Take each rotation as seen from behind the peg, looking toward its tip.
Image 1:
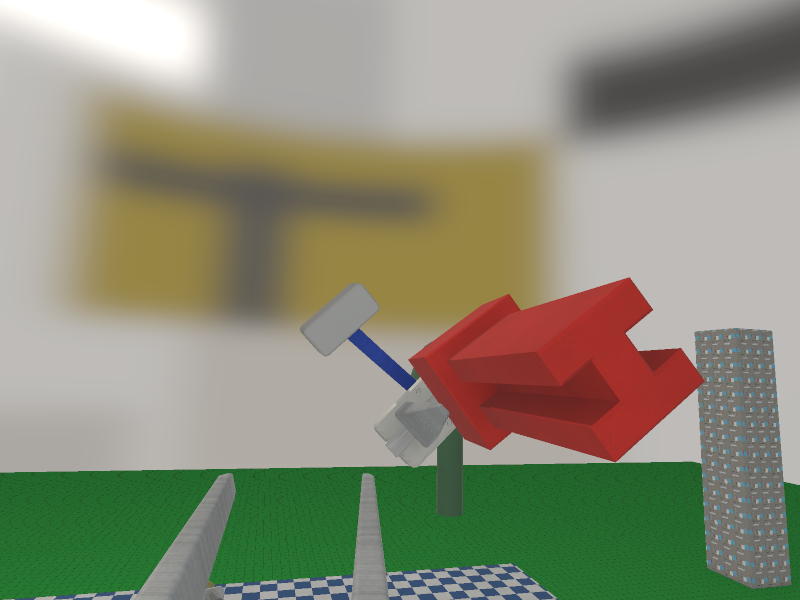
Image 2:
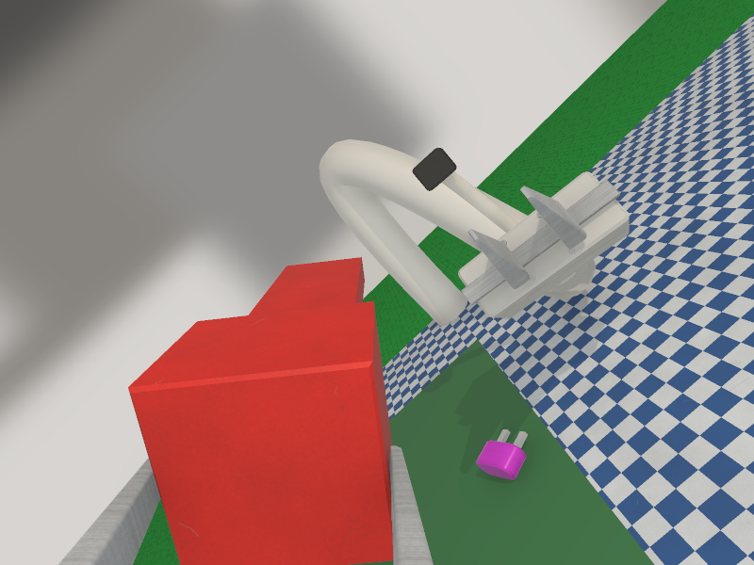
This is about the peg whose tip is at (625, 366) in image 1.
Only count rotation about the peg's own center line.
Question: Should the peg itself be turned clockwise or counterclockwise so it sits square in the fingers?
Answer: clockwise
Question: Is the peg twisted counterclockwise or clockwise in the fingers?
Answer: counterclockwise
